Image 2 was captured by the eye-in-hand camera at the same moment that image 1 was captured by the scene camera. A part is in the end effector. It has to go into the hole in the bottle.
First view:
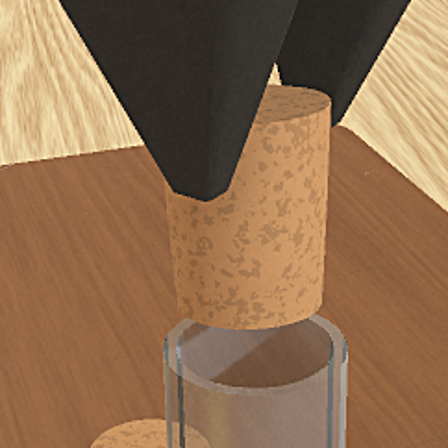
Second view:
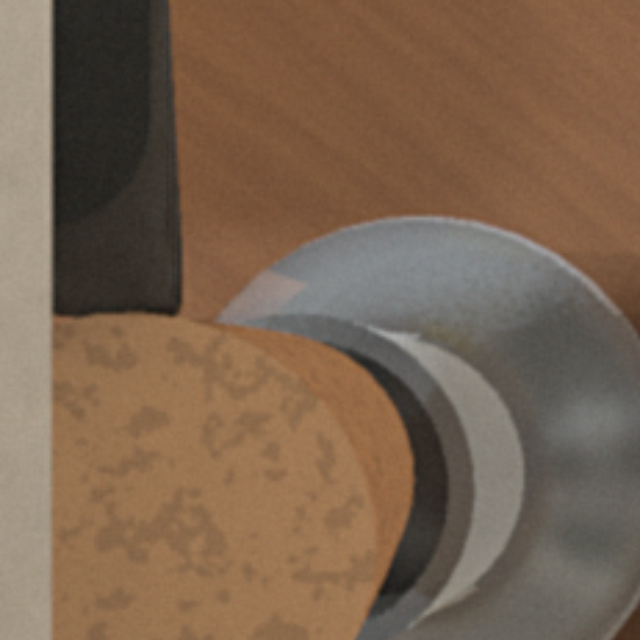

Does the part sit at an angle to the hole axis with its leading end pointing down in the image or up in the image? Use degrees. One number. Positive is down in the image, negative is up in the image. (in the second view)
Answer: -6

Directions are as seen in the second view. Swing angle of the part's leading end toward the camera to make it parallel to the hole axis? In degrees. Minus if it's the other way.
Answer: +4

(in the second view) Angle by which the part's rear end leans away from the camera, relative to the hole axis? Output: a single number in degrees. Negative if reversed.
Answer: -4
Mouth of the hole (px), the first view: [254, 346]
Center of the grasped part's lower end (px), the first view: [249, 301]
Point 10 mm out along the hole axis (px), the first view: [254, 293]
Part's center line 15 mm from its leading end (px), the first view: [246, 214]
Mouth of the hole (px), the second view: [298, 489]
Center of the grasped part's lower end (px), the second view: [265, 476]
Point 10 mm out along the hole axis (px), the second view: [263, 495]
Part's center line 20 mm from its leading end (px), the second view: [199, 513]
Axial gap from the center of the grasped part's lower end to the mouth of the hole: 9.3 mm
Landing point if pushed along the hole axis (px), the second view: [298, 473]
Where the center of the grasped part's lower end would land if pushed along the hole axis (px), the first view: [249, 349]
